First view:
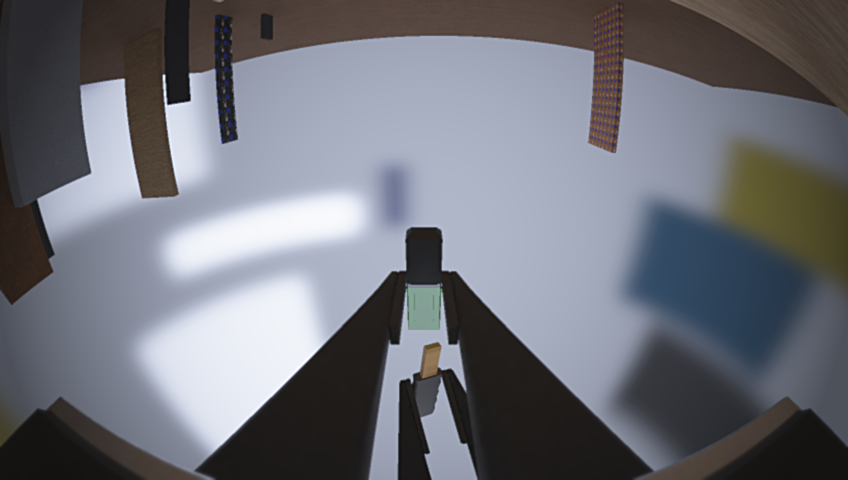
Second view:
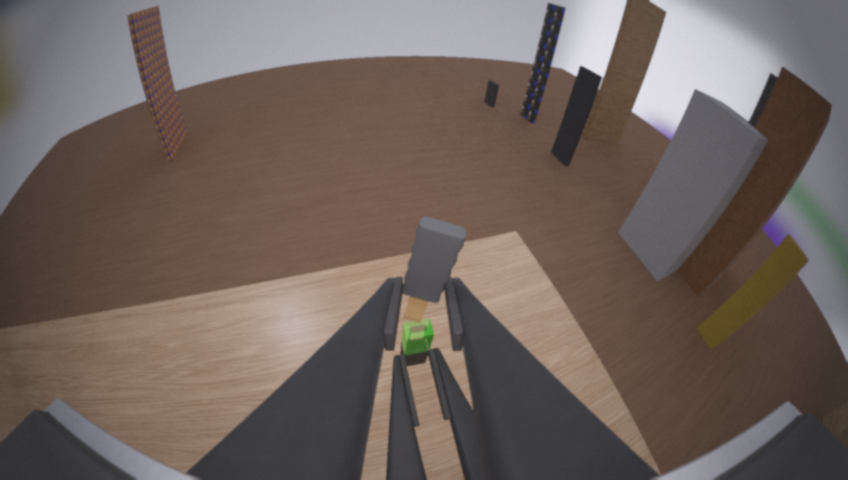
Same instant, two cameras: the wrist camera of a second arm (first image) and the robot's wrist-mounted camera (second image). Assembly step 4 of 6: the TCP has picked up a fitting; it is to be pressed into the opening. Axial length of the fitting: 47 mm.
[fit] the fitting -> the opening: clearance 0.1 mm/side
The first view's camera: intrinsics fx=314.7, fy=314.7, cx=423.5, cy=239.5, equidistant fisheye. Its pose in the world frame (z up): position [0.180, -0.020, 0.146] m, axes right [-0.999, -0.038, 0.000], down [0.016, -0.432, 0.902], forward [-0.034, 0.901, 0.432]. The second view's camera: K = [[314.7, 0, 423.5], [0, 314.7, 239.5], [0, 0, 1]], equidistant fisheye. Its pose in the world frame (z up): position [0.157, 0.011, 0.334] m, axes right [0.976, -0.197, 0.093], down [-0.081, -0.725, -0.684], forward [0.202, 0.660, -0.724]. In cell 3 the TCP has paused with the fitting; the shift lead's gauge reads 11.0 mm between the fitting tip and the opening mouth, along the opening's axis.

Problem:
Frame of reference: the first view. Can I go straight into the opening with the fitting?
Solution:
Not yet. Tilt the fitting's tail end 6° to the right, pivoting on its tip. Turn it 26° anticlockwise, as seen from its tail end. Move the fitting 3 mm to the left. Then push it straight in.

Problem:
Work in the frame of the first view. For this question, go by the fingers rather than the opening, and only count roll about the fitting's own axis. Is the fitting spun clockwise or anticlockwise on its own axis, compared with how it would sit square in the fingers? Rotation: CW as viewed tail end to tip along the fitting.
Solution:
clockwise
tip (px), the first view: (432, 345)
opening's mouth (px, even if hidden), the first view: (424, 323)
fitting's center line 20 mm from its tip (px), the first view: (427, 379)
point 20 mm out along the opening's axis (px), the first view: (424, 361)
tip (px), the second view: (412, 317)
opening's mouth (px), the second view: (418, 328)
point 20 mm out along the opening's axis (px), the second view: (423, 303)
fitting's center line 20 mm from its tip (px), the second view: (422, 287)
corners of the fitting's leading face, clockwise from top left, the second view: (404, 312), (421, 317), (420, 323), (402, 318)
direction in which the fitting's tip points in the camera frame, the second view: [-0.20, 0.68, 0.71]
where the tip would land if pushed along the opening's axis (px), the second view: (410, 330)
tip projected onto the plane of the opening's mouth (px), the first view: (433, 323)

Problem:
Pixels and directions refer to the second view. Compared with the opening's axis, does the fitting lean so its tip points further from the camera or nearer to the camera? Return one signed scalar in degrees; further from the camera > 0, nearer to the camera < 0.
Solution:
-2

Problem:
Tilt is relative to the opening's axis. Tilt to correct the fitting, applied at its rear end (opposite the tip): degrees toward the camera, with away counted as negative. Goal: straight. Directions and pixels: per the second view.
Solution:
2°

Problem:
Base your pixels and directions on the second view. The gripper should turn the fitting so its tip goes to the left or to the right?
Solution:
So the tip goes to the right.
